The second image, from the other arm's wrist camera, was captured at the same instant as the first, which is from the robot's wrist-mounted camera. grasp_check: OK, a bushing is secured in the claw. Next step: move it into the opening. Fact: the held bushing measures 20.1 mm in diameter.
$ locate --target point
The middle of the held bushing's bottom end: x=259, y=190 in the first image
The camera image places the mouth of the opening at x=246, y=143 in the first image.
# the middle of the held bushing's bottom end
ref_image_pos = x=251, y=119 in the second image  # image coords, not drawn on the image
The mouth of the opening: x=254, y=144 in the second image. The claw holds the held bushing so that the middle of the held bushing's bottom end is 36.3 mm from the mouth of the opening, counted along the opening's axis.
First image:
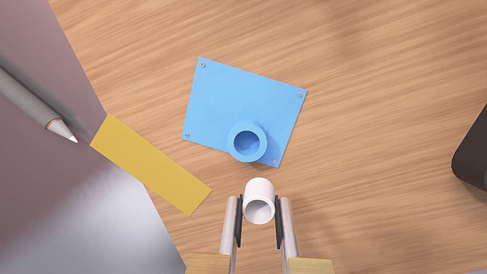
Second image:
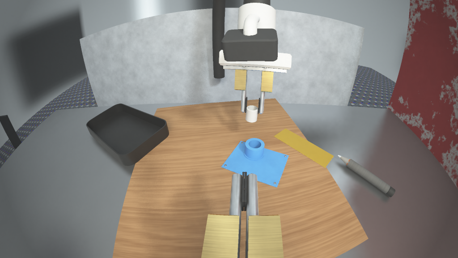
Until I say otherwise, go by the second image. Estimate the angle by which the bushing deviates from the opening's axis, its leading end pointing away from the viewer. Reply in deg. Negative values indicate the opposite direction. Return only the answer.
-1

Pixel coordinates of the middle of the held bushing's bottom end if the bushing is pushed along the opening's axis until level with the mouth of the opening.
x=250, y=135

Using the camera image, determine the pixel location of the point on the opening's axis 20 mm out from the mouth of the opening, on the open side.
x=255, y=135

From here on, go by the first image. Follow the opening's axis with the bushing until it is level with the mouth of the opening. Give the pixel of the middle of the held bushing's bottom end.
x=259, y=168

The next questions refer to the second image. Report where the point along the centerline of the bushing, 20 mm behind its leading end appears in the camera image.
x=252, y=109

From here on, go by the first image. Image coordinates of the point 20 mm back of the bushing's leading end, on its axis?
x=258, y=208

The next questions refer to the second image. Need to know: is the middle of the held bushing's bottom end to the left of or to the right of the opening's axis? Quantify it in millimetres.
left, 9.9 mm

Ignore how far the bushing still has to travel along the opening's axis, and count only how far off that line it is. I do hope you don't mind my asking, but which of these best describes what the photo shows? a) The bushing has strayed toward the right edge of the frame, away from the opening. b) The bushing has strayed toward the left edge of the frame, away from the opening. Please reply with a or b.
b

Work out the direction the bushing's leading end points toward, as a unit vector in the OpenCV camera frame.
[-0.03, 0.83, 0.55]

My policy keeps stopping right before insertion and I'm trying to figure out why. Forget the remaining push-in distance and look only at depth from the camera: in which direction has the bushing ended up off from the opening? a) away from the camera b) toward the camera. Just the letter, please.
a

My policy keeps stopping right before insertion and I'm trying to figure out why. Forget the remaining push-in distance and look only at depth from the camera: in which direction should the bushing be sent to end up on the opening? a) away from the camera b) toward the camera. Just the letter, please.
b

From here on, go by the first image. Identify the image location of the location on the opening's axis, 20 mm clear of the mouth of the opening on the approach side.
x=245, y=151
